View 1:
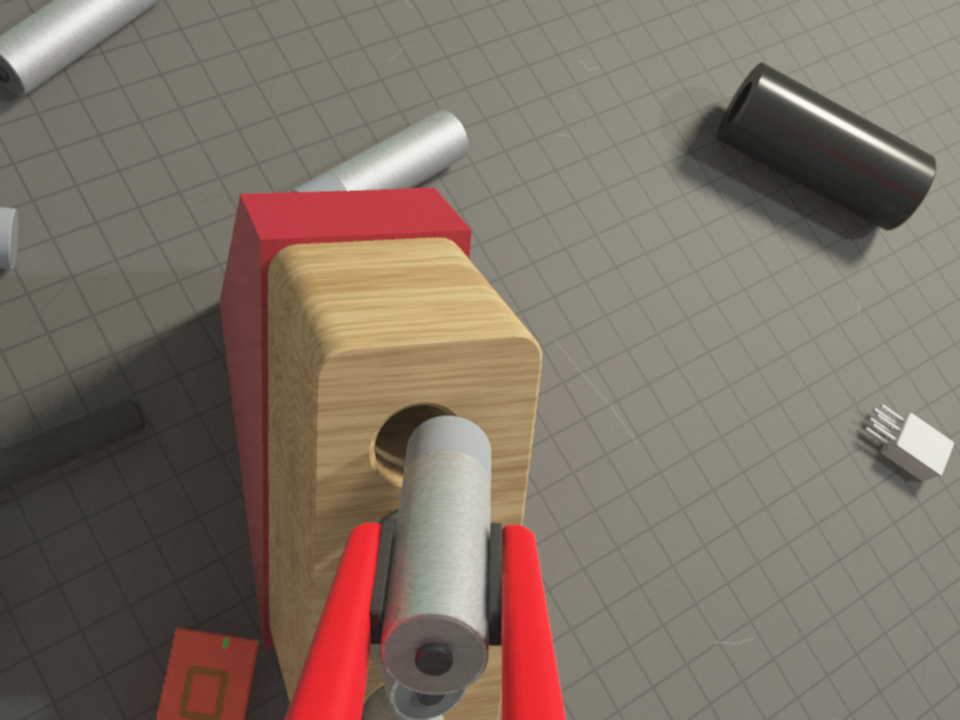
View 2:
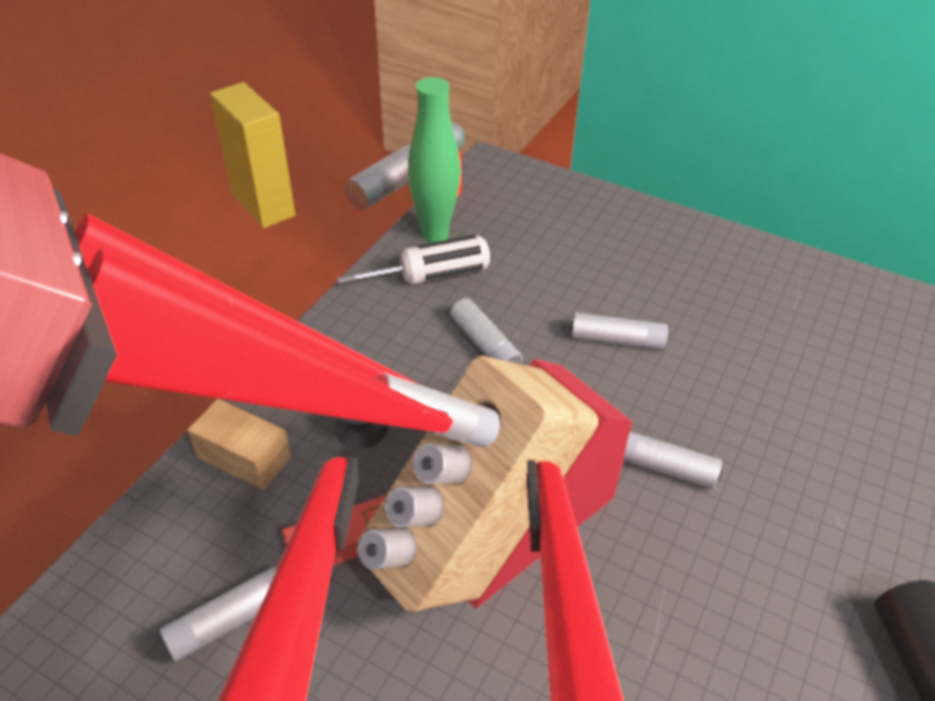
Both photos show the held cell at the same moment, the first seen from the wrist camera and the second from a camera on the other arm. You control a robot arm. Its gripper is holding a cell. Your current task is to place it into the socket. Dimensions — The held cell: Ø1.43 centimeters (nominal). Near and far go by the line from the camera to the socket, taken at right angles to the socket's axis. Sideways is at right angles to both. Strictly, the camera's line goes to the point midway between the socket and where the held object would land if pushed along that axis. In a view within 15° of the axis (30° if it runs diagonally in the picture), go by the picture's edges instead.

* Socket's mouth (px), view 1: [417, 445]
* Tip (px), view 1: [449, 450]
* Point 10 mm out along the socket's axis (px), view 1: [435, 477]
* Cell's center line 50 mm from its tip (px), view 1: [434, 656]
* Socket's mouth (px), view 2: [481, 420]
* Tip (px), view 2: [486, 428]
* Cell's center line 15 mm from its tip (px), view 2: [456, 418]
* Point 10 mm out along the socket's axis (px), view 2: [467, 419]
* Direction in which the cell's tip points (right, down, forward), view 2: [0.74, 0.30, 0.60]
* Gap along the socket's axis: 2 mm
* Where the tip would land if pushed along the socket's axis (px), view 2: [490, 429]
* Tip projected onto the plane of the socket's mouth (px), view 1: [444, 443]
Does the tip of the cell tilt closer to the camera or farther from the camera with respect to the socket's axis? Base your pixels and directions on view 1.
Farther
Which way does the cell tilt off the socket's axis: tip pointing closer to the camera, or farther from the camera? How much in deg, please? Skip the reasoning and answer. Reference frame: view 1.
Farther, 9 deg
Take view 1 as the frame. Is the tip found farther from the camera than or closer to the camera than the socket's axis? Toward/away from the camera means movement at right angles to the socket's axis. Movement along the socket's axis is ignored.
Farther
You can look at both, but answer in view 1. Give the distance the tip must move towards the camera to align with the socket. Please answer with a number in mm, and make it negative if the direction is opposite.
2
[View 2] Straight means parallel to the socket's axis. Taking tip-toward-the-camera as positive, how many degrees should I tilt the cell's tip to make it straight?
-17 degrees
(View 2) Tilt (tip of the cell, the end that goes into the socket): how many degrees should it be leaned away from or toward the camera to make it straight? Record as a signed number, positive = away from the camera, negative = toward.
17°
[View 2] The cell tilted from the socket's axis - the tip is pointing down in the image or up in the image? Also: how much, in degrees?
Down, 10 deg
